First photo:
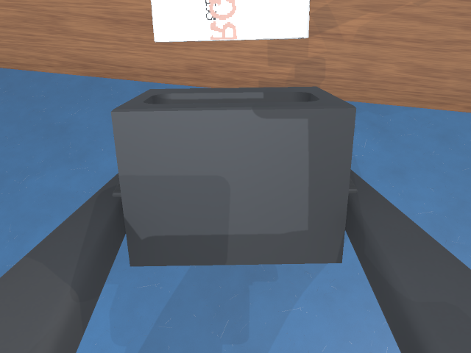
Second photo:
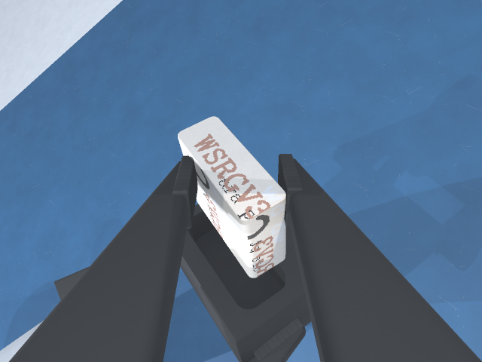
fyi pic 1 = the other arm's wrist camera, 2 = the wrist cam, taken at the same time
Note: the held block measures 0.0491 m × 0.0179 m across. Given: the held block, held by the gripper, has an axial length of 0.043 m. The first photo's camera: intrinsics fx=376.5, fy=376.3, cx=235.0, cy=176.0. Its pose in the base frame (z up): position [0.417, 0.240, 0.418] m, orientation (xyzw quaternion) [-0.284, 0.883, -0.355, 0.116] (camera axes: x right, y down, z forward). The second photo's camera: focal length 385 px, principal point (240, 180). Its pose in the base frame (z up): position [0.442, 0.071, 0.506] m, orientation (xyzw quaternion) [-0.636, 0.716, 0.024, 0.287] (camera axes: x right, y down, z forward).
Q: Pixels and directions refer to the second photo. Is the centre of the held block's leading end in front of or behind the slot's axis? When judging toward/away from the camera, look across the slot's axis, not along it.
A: Behind

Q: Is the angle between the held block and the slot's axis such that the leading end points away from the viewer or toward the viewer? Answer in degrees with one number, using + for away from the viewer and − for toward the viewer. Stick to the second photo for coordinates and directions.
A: -1

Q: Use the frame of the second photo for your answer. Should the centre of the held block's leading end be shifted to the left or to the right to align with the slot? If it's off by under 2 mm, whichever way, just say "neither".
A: Left

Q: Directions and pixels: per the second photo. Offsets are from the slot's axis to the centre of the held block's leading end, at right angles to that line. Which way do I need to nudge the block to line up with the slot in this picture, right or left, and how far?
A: Left, 4.3 mm

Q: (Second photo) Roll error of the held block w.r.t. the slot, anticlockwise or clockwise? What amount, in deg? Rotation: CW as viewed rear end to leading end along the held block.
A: Clockwise, 2°

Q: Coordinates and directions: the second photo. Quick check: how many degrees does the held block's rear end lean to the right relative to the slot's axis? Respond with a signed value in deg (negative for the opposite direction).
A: 0

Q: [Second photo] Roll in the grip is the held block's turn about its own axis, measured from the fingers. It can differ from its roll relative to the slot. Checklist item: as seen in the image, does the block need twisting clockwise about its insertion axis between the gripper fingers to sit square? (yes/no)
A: Yes

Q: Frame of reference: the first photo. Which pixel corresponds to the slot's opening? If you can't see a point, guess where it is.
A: (231, 97)

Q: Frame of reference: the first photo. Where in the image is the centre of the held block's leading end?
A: (231, 40)

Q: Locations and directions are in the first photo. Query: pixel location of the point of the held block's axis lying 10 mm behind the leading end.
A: (230, 7)

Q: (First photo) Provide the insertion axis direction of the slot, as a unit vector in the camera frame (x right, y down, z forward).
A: [0.01, 0.94, 0.33]

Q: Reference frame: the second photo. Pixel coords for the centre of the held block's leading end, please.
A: (238, 226)

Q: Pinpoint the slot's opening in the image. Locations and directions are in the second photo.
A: (233, 250)

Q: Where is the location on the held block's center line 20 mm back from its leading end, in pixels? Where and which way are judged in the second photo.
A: (234, 200)

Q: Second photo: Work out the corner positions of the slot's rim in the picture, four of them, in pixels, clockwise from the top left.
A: (181, 223), (224, 198), (292, 282), (244, 315)

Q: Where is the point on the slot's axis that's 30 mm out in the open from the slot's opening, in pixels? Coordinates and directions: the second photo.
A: (226, 216)

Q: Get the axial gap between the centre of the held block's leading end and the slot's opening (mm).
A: 18.2 mm

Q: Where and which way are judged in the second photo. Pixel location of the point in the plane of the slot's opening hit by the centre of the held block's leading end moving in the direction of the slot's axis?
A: (241, 246)

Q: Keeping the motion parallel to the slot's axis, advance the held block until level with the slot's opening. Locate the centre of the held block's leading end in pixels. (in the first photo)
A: (232, 95)

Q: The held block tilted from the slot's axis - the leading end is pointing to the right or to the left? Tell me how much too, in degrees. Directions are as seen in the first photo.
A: Right, 1°
